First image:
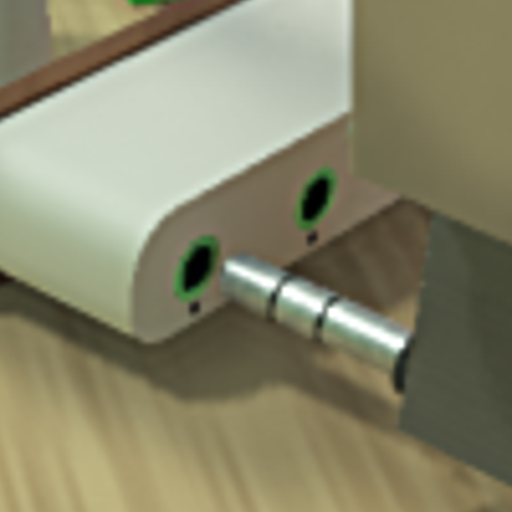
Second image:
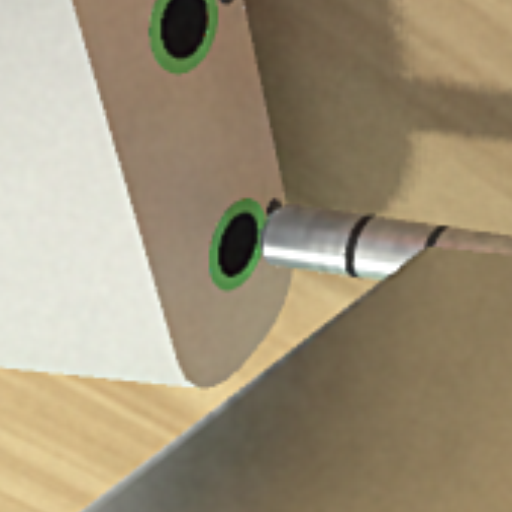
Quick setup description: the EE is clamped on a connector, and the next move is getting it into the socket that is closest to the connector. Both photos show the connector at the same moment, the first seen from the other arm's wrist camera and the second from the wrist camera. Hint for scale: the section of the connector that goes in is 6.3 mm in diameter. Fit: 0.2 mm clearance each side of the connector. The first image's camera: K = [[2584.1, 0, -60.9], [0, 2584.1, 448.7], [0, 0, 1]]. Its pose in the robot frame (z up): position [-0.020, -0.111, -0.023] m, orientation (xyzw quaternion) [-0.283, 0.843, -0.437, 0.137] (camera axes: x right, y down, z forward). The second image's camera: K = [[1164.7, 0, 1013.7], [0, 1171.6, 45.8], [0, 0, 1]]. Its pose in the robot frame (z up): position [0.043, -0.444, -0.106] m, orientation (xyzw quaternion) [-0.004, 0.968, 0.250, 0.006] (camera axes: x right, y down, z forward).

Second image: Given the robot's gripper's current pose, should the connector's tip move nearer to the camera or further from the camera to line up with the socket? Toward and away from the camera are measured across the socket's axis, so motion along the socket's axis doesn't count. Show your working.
The second image: tip at (273, 233), socket at (238, 244)
The first image: tip at (229, 272), socket at (196, 268)
Let g be the gap along the axis, d the offset away from the second image's camera, and s the offset downward in the second image
s ≈ -1.5 mm
In the second image it looks 2.7 mm out along the axis: 0.87 g + 0.49 d = 2.7
In the first image it looks -1.3 mm across the axis (down is positive): 1.0 d - 0.09 s = -1.3
Solving: g = 3.9 mm, d = -1.4 mm
Final answer: further
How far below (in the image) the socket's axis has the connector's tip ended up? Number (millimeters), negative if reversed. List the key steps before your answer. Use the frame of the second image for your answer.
Tip at (273, 233), socket at (238, 244)
Gap along the axis ≈ 3.9 mm
Pushed straight in, it lands at (233, 228)
Its miss has a component of 15.0 px toward the top of the picture
Scale that way ≈ 10.11 px/mm
Offset = 15.0 / 10.11 = 1.5 mm
Final answer: -1.5
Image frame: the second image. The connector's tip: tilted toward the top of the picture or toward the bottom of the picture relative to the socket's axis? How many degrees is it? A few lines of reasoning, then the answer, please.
Tip at (273, 233)
10 mm back along its center line: (371, 247)
If it were straight, that would be at (372, 243)
The difference has a component of 3.3 px toward the bottom of the picture
At about 10.06 px/mm, that's 3.3 / 10.06 = 0.3 mm
Its tail end leans asin(0.3 / 10) = 2° that way, so its tip points toward the top of the picture
Final answer: 2 deg up
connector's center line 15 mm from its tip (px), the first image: (320, 315)
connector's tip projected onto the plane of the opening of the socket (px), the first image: (206, 261)
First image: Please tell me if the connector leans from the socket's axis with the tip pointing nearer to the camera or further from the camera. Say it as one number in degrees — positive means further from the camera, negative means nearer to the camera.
2
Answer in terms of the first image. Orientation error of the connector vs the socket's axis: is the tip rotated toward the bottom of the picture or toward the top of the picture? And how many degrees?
0 deg
